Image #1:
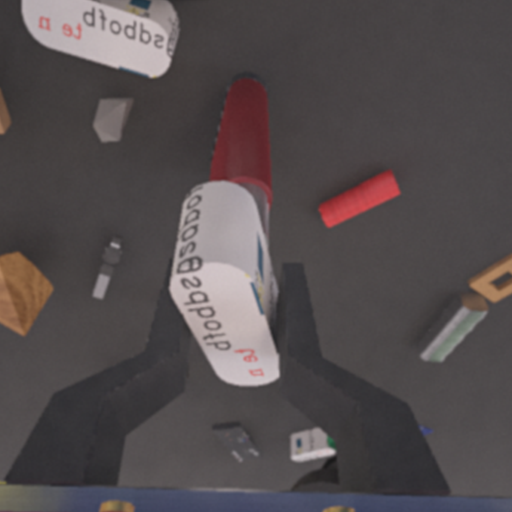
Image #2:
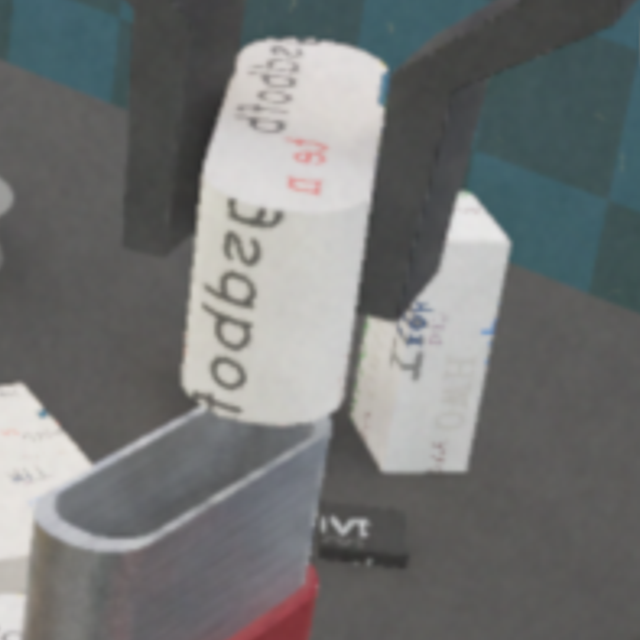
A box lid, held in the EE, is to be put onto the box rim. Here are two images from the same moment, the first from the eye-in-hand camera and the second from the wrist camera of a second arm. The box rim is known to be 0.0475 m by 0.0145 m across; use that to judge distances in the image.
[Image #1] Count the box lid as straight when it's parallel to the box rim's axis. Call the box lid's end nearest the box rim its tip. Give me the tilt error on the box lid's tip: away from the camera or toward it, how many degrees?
Toward the camera, 2.4°
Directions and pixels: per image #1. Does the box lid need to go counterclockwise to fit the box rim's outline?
No
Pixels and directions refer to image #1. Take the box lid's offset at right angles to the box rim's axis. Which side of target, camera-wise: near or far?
Near.
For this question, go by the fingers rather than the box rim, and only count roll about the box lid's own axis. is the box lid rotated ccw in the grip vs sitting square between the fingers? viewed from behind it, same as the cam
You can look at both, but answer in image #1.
yes
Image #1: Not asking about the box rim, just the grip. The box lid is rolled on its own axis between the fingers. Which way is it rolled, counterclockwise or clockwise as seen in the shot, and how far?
Counterclockwise, 15.5°
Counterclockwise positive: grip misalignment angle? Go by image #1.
+15.5°
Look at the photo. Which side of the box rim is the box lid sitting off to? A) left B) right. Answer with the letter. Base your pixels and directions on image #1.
B
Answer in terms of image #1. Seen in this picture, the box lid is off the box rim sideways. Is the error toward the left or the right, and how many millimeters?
Toward the right, 1.4 mm
